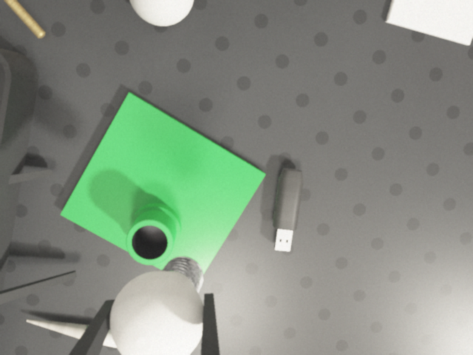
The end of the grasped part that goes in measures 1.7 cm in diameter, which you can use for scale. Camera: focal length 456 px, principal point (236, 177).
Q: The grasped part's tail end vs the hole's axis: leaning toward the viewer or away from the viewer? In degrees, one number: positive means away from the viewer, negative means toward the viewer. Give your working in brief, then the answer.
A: Leading end at (183, 274)
50 mm back along its center line: (144, 341)
If it were straight, that would be at (173, 339)
The difference has a component of 10.1 px away from the viewer
At about 3.11 px/mm, that's 10.1 / 3.11 = 3.2 mm
Its tail end leans asin(3.2 / 50) = 4° that way, so its leading end points toward the viewer
Final answer: 4

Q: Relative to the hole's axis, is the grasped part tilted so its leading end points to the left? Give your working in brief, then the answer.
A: Leading end at (183, 274)
50 mm back along its center line: (144, 341)
If it were straight, that would be at (173, 339)
The difference has a component of 26.6 px to the left
At about 3.36 px/mm, that's 26.6 / 3.36 = 7.9 mm
Its tail end leans asin(7.9 / 50) = 9° that way, so its leading end points to the right
Final answer: No
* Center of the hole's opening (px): (149, 242)
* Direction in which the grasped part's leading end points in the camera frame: [0.12, -0.19, 0.97]
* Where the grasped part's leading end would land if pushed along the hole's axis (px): (188, 245)
